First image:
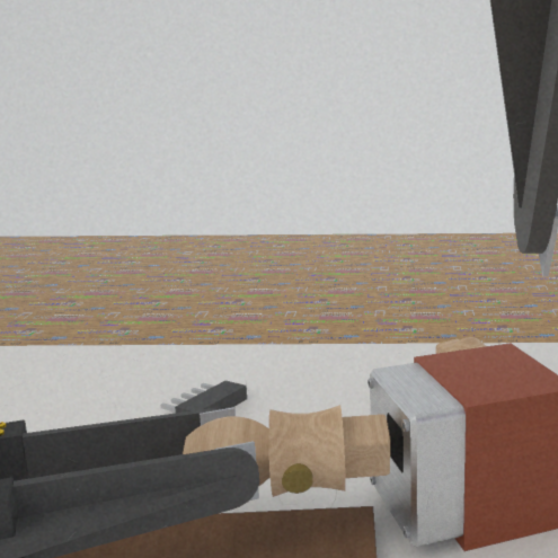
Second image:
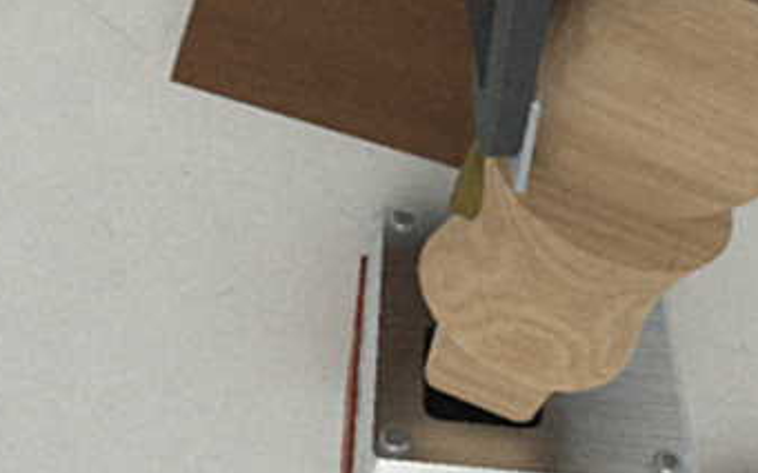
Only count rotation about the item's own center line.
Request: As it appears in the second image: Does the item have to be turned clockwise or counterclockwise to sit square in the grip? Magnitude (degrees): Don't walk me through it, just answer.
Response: 16 degrees counterclockwise
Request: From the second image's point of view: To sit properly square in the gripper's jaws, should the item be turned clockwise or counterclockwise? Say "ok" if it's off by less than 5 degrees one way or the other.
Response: Counterclockwise
